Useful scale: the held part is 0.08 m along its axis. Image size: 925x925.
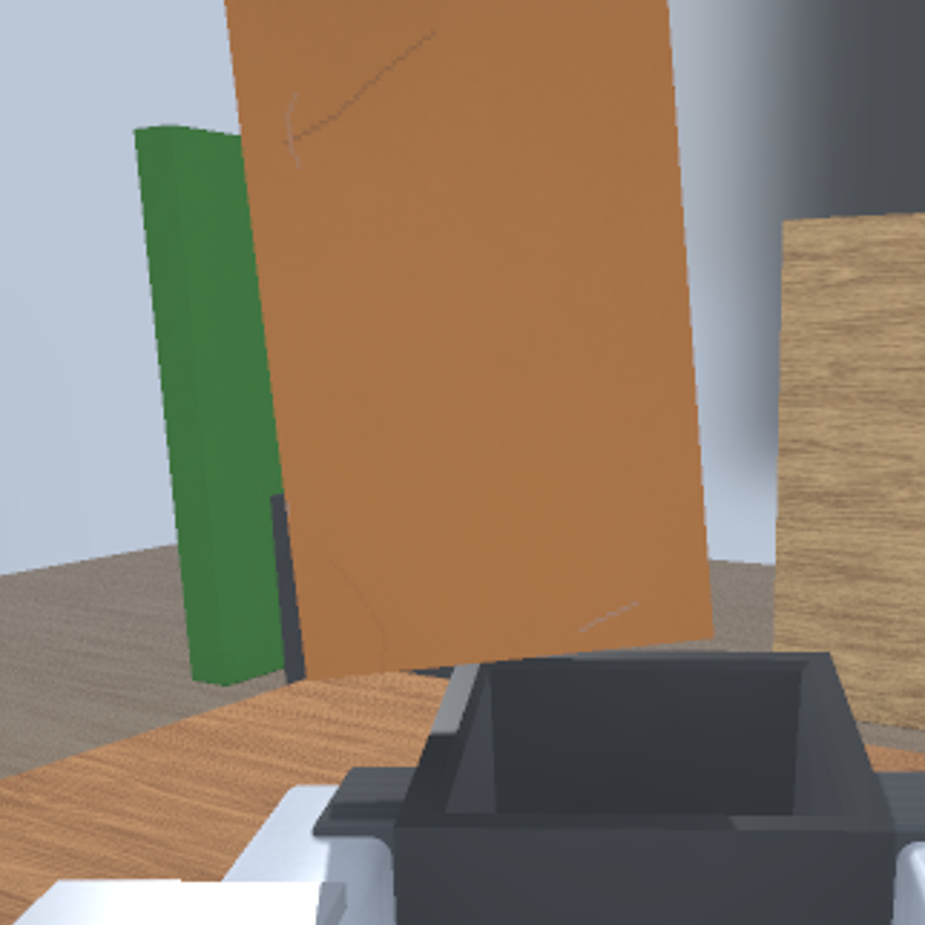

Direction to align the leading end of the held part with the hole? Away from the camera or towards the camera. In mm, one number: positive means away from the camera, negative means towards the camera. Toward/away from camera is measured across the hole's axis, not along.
4.4

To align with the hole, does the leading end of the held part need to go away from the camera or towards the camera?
Away

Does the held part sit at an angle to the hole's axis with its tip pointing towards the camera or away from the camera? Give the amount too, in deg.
Towards, 14°

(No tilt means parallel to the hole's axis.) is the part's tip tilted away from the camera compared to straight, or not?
no

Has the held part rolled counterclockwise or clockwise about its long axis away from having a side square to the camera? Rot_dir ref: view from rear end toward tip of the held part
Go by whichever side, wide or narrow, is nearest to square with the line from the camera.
Counterclockwise

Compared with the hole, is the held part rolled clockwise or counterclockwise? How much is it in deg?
Counterclockwise, 12°

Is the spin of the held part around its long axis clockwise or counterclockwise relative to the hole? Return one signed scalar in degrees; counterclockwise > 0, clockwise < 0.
12

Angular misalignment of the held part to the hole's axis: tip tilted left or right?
Right
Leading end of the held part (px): (498, 639)
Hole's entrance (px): (645, 726)
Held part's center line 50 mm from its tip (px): (443, 87)
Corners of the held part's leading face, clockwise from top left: (324, 640), (636, 609), (714, 638), (307, 681)
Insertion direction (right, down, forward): [0.00, 0.92, 0.38]
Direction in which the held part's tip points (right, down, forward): [0.08, 0.99, 0.15]
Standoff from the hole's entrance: 11.3 mm
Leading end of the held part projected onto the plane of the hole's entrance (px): (502, 746)
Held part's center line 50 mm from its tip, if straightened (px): (474, 57)
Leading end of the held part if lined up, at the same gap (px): (645, 622)
